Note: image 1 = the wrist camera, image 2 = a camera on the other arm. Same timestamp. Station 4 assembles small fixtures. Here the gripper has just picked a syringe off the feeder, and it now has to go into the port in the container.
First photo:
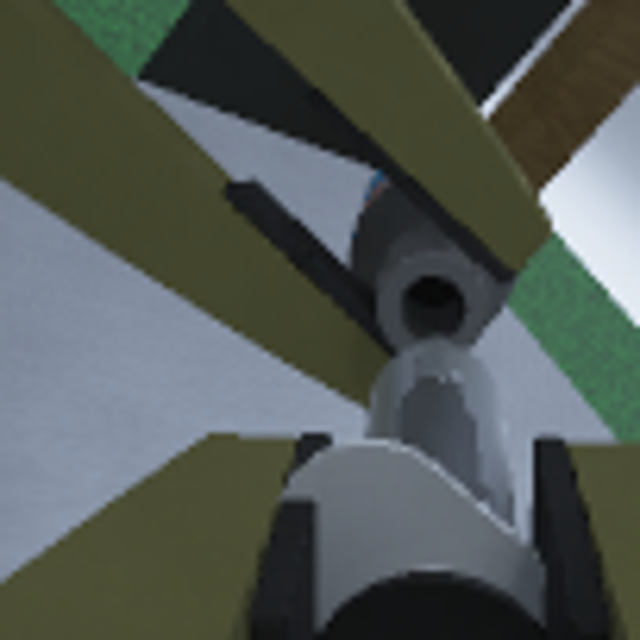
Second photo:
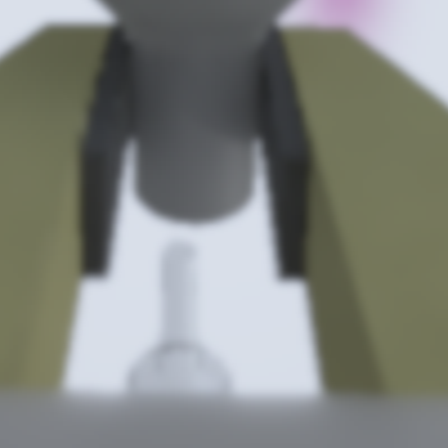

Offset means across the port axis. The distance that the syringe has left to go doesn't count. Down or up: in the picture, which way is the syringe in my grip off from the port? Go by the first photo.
down
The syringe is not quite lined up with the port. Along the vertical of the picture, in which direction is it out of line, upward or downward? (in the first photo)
Downward
